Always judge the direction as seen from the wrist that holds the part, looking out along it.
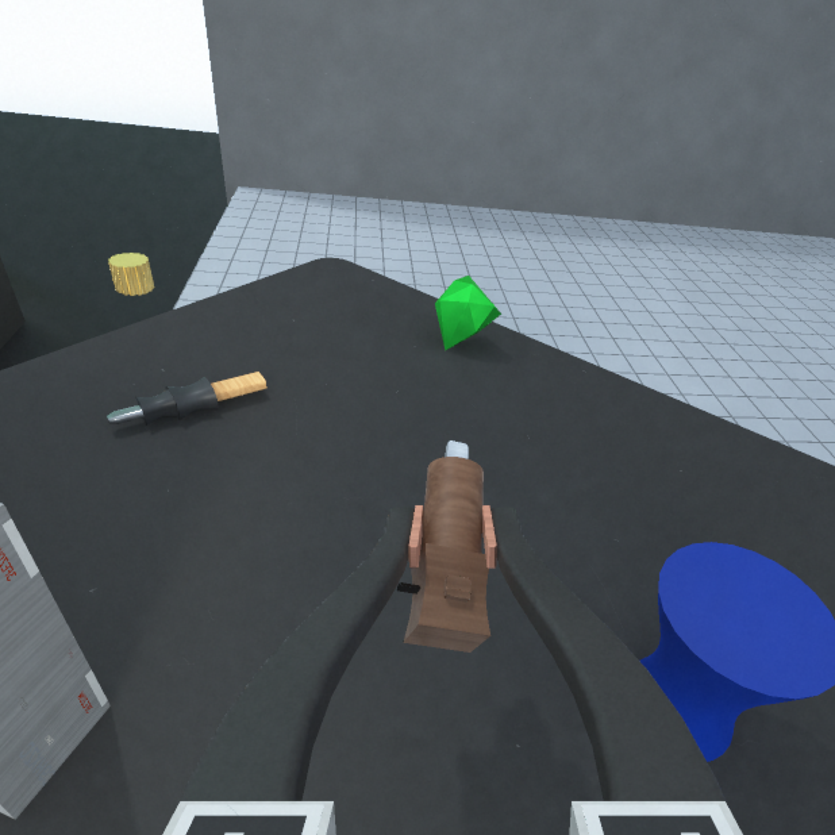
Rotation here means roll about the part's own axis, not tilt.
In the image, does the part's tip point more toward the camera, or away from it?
away
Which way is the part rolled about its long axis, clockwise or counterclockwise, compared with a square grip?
clockwise
